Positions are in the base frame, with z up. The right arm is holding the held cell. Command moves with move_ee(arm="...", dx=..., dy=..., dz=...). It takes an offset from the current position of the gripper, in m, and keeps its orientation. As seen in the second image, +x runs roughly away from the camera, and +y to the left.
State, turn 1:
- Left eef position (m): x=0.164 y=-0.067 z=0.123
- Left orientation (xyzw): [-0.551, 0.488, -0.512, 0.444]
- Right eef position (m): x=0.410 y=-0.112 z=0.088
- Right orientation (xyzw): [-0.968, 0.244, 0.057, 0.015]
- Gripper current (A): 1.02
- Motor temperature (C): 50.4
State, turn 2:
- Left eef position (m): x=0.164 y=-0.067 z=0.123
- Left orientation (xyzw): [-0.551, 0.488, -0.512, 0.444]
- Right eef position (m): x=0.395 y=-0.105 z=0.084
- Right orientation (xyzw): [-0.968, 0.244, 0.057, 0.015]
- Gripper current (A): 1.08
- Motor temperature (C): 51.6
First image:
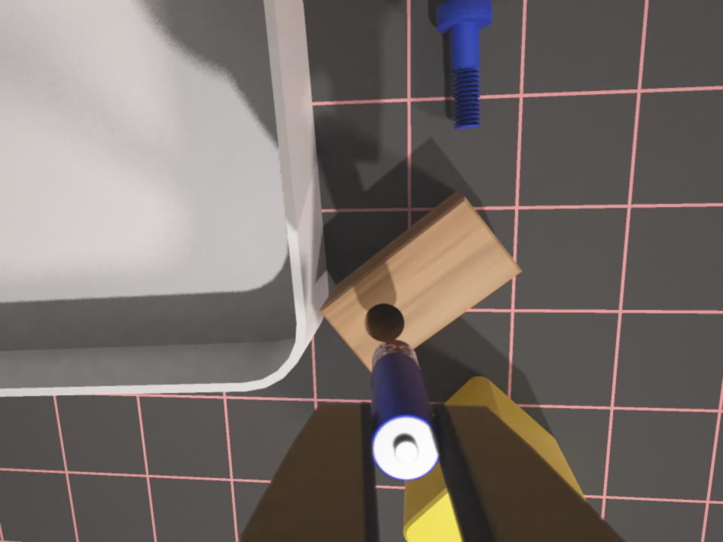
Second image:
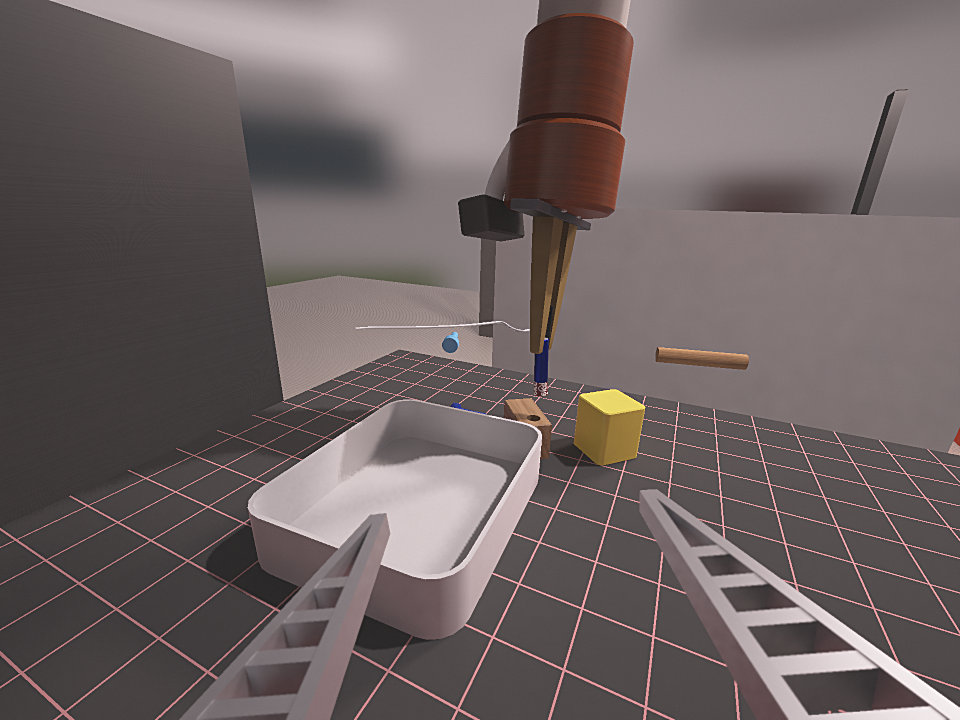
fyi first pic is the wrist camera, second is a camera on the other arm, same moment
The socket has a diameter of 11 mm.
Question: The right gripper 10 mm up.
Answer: move_ee(arm="right", dx=0.000, dy=0.000, dz=0.010)
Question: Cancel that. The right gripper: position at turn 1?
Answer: x=0.410 y=-0.112 z=0.088
